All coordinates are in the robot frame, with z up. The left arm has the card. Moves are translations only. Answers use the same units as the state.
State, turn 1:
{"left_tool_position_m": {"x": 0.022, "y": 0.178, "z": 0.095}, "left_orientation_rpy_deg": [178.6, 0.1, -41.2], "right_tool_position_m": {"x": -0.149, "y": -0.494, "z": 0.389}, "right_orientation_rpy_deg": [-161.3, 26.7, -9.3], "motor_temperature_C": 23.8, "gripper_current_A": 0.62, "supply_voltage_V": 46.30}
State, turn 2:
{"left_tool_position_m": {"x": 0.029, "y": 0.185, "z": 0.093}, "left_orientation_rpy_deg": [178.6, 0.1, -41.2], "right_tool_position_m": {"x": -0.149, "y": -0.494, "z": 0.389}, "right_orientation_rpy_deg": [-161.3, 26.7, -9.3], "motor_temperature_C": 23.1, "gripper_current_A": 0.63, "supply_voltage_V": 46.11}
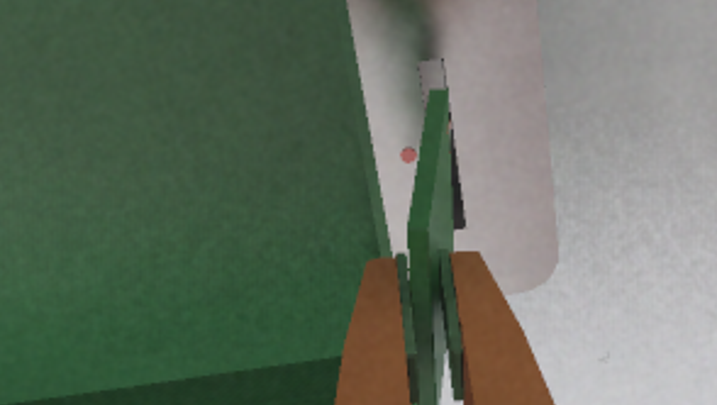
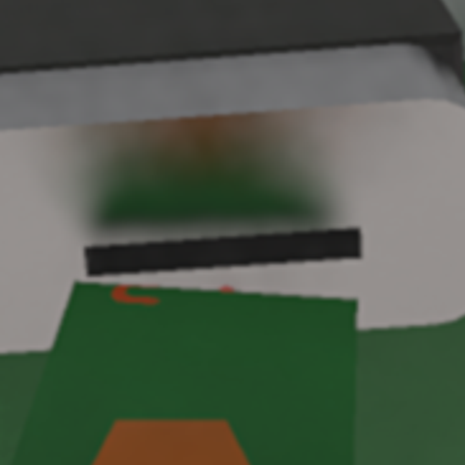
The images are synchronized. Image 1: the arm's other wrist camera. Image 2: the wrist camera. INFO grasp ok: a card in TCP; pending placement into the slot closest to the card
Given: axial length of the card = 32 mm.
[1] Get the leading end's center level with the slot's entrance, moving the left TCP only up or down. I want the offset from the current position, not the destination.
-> {"x": 0.000, "y": 0.000, "z": -0.008}
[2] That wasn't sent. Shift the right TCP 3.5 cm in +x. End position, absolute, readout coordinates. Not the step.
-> {"x": -0.114, "y": -0.494, "z": 0.389}
